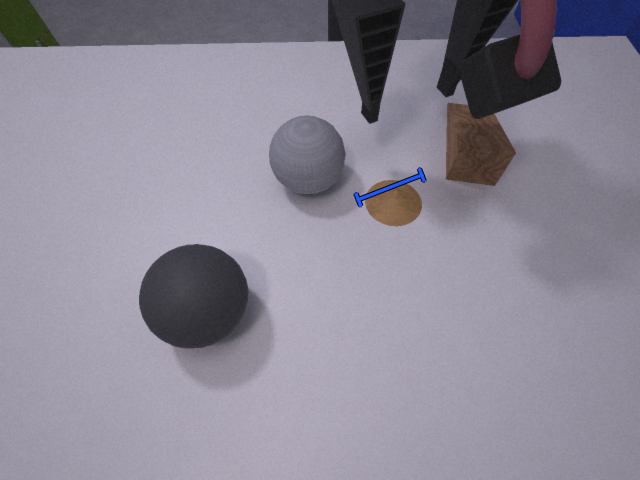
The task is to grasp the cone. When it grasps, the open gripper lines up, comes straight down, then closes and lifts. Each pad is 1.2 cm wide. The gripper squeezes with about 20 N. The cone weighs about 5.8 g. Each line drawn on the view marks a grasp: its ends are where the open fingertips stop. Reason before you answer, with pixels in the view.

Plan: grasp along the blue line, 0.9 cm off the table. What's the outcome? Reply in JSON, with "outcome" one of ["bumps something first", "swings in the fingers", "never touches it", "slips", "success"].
Open fingertips: (358, 199) and (421, 174)
Way in: clear.
The fingers overlap it by 0.4 cm from their tips.
They meet a corner or a slope.
That's too steep for friction to hold.
Answer: {"outcome": "slips"}
